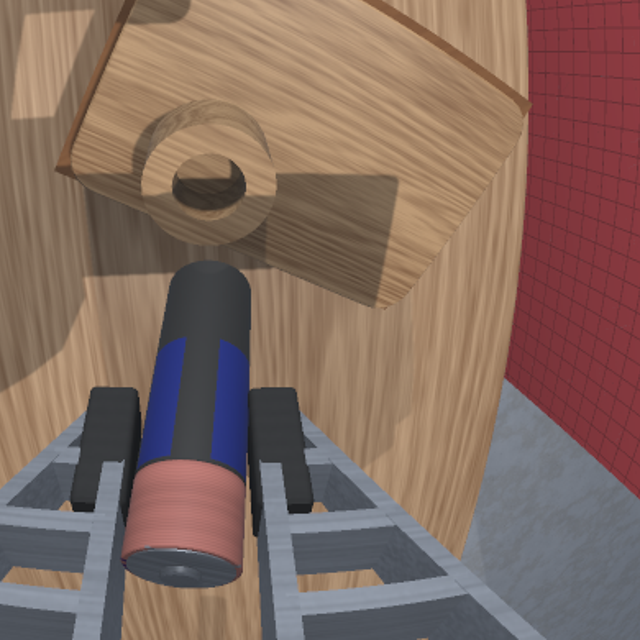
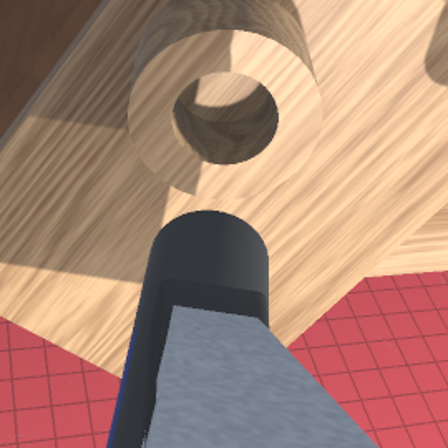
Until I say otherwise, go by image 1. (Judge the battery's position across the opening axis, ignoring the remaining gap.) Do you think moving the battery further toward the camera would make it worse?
No
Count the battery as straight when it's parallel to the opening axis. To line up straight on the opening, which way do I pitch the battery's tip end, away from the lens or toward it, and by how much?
Away from the lens, 5.1°
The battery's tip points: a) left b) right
b
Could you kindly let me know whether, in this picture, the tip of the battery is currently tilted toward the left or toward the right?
The tip is tilted toward the right.
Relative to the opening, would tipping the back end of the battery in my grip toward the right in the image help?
Yes
